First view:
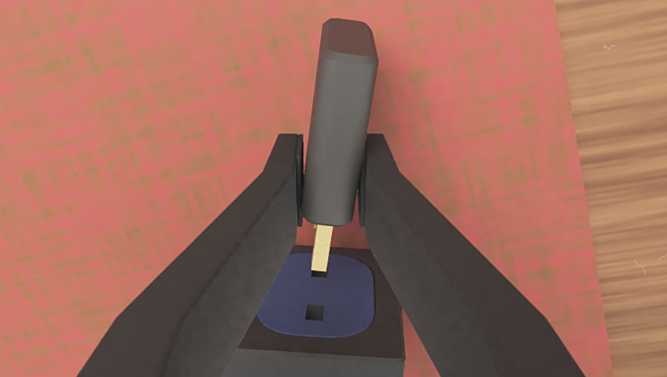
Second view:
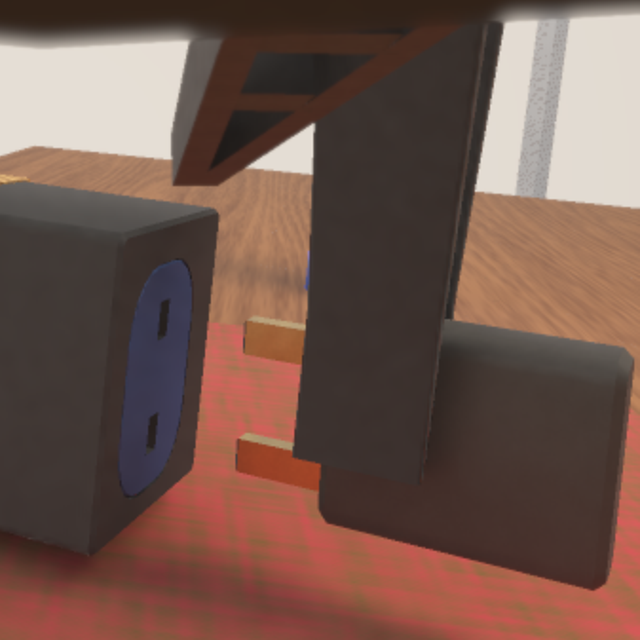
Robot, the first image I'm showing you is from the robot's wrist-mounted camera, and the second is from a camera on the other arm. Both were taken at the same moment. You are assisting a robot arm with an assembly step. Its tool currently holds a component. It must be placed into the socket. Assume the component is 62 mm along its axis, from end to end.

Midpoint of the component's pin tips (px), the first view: (319, 244)
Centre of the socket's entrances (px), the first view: (317, 290)
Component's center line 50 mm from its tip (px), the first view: (342, 81)
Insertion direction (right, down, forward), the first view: [-0.04, 0.90, 0.42]
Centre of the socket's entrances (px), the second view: (157, 376)
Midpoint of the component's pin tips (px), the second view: (242, 393)
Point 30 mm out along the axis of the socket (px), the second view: (317, 409)
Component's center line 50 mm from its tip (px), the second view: (536, 453)
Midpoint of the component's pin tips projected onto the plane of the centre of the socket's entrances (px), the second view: (157, 375)
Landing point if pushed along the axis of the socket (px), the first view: (317, 290)
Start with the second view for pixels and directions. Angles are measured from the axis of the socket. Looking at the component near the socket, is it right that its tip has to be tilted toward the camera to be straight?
Yes
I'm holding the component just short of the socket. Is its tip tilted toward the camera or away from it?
Away from the camera.
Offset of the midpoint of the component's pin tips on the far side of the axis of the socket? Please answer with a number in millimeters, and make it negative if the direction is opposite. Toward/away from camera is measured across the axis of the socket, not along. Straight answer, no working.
-0.1
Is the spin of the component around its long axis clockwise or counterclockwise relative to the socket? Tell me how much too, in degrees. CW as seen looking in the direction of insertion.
Counterclockwise, 3 degrees
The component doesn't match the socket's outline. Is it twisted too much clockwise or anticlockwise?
anticlockwise
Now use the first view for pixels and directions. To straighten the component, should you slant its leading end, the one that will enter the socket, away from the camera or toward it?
toward
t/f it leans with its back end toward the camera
true
